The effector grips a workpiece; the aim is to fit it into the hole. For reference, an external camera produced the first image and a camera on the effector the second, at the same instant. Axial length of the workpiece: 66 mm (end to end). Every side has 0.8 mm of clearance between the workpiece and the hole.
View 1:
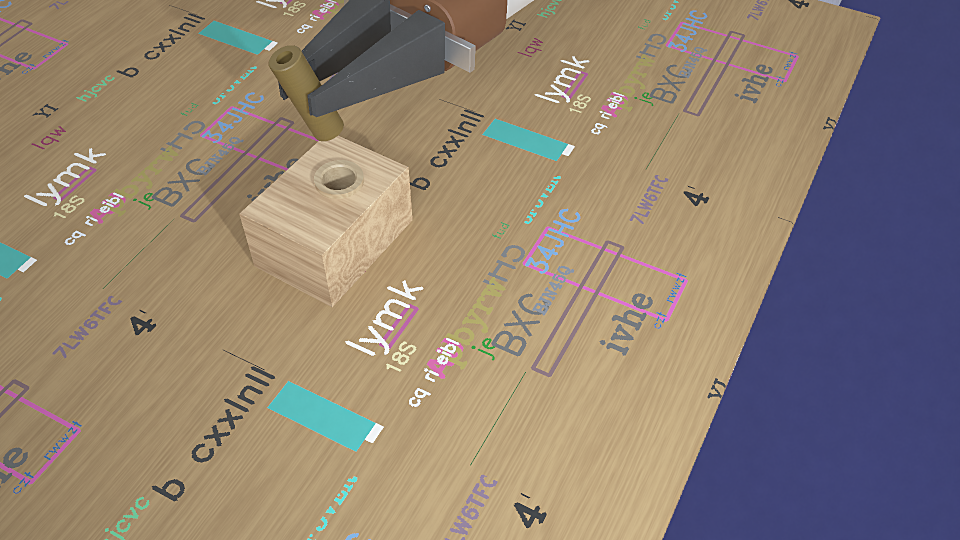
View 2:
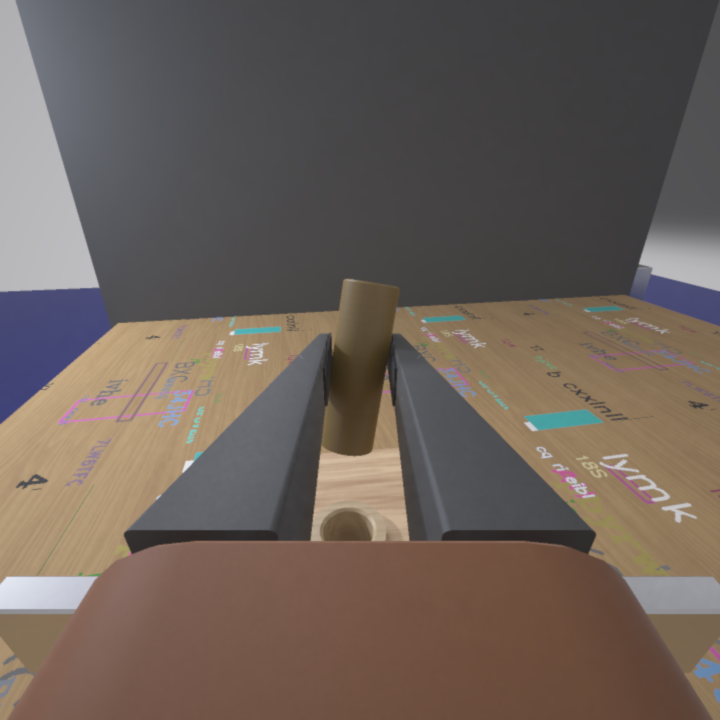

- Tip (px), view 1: (328, 128)
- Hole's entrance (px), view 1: (338, 177)
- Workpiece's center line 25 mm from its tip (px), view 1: (312, 103)
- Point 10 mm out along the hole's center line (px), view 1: (337, 166)
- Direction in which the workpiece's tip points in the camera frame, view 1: [0.27, 0.53, 0.80]
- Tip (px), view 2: (346, 444)
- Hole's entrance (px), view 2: (348, 529)
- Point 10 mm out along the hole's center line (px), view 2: (347, 513)
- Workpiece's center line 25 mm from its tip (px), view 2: (355, 386)
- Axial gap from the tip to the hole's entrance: 46.4 mm
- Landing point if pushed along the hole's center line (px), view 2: (348, 525)
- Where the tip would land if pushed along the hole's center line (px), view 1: (336, 178)

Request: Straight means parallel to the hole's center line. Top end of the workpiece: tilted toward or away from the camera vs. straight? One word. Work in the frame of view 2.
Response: away

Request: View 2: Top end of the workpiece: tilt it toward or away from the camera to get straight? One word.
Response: toward

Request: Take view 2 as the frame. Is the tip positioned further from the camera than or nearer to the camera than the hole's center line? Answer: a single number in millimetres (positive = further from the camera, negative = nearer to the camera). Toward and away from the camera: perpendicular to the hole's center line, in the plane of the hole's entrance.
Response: 2.1

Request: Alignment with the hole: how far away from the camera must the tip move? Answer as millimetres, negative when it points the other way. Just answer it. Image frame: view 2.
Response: -2.1

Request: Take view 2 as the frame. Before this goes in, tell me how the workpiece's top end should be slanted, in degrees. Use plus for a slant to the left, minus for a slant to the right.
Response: +9°

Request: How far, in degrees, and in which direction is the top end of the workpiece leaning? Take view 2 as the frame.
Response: 9° to the right

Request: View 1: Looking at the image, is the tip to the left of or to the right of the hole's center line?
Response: Left
